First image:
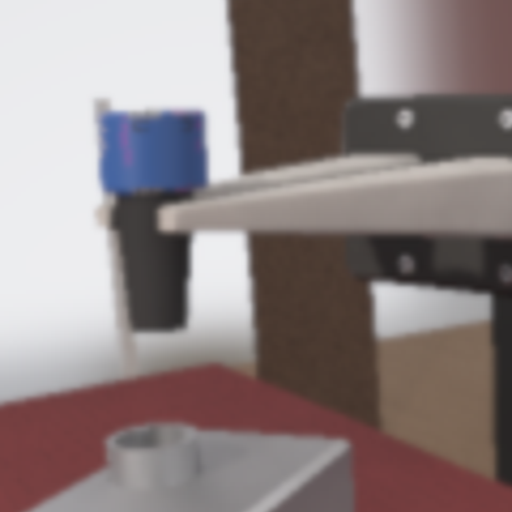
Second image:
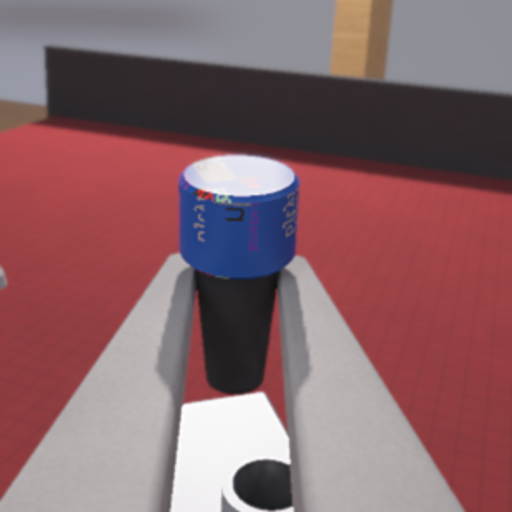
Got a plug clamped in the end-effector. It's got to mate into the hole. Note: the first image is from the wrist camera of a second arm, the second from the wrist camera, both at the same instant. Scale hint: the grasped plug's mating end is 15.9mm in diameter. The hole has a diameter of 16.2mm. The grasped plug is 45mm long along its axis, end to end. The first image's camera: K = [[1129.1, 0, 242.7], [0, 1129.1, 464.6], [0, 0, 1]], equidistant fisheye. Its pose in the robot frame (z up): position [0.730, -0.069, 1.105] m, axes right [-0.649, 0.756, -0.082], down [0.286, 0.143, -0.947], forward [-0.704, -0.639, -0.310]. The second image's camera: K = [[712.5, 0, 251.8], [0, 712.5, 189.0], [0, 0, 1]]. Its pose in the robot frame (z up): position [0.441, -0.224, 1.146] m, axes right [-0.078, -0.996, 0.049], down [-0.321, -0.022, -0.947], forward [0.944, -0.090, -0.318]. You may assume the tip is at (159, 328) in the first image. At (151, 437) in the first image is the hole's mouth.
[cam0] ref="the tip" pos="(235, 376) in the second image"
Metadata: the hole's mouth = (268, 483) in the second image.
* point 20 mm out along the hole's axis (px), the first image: (142, 348)
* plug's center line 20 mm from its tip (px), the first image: (155, 232)
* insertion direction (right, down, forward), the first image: [0.08, 0.95, 0.31]
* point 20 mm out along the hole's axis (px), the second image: (274, 405)
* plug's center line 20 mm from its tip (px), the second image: (236, 292)
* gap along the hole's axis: 25 mm
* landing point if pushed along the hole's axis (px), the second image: (230, 476)
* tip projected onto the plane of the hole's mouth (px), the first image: (171, 445)
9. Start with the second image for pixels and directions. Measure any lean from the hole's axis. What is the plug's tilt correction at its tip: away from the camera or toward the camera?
The tip needs 4° toward the camera.
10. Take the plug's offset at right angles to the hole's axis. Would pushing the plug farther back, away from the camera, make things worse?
Yes
